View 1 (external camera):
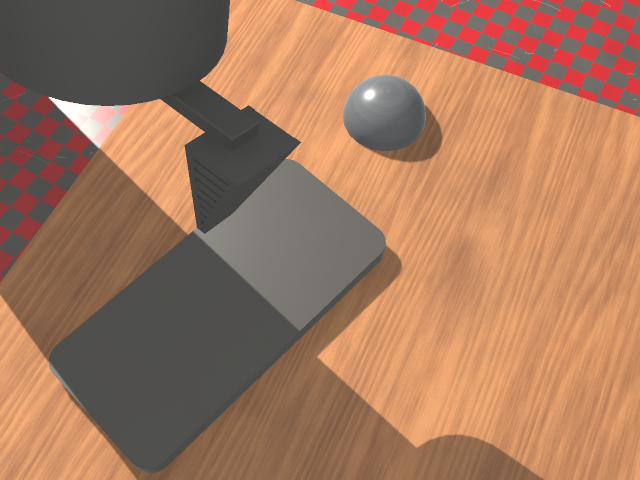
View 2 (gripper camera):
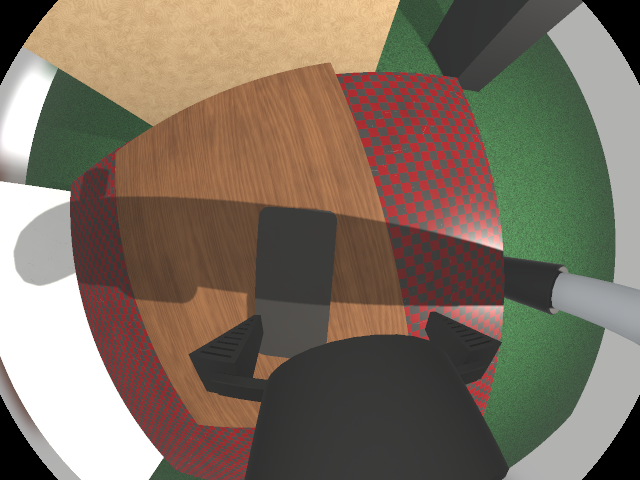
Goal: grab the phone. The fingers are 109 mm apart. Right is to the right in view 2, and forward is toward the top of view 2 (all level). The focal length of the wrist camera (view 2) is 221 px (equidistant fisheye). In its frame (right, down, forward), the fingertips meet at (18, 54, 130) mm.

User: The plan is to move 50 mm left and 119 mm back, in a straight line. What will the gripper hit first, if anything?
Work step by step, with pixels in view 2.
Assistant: Path of the gripper's tip: (348, 326) to (283, 439)
Height above the table: 100 mm to 100 mm
Nothing is in the way.
Answer: Nothing

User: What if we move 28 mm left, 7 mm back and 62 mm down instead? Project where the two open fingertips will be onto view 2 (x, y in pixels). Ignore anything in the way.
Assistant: (250, 302) and (368, 304)

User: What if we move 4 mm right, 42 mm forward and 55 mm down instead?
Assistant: (280, 252) and (406, 252)
